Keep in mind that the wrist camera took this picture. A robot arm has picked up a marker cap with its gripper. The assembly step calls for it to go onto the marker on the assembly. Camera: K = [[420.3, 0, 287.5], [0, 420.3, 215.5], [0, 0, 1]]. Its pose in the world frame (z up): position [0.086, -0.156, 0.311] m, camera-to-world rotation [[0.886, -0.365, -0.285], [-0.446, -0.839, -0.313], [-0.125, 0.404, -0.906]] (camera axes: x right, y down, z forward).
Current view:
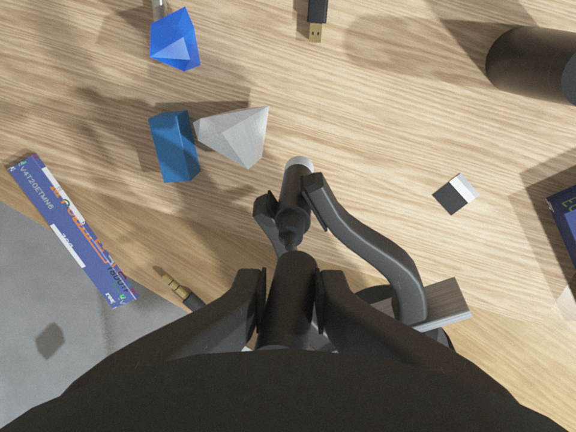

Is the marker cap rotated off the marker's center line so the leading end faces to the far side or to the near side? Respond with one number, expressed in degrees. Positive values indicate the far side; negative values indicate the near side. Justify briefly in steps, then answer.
Leading end at (297, 267)
30 mm back along its center line: (284, 333)
If it were straight, that would be at (291, 331)
The difference has a component of 2.3 px to the far side
At about 2.73 px/mm, that's 2.3 / 2.73 = 0.8 mm
Its rear end leans asin(0.8 / 30) = 2° that way, so its leading end points to the near side
So: -2
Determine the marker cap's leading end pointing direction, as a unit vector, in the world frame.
[0.06, 0.09, -0.99]
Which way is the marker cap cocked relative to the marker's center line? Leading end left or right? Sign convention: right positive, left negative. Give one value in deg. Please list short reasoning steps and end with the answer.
Leading end at (297, 267)
30 mm back along its center line: (284, 333)
If it were straight, that would be at (291, 331)
The difference has a component of 6.7 px left
At about 3.68 px/mm, that's 6.7 / 3.68 = 1.8 mm
Its rear end leans asin(1.8 / 30) = 3° that way, so its leading end points right
So: 3
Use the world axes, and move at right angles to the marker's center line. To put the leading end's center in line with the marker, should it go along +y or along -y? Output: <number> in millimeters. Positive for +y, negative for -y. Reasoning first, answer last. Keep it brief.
Move right ≈ -3.4 mm, along [0.85, -0.53, -0.06]
Move to the far side ≈ -2.2 mm, along [-0.53, -0.84, -0.08]
y: -3.4 × -0.53 + -2.2 × -0.84 = 3.6 mm
So: 3.6
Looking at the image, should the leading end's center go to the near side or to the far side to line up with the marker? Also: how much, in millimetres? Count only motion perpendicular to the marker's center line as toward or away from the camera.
Near side, 2.2 mm
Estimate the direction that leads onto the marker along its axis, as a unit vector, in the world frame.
[-0.01, 0.10, -1.00]
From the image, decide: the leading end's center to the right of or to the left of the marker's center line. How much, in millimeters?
Right, 3.4 mm
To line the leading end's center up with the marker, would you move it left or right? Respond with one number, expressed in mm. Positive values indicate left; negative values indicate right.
3.4
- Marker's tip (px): (289, 247)
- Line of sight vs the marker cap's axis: 37°
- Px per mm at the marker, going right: 2.9
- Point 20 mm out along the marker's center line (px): (284, 283)
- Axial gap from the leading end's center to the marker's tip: 7.8 mm
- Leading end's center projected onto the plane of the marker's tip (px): (298, 253)
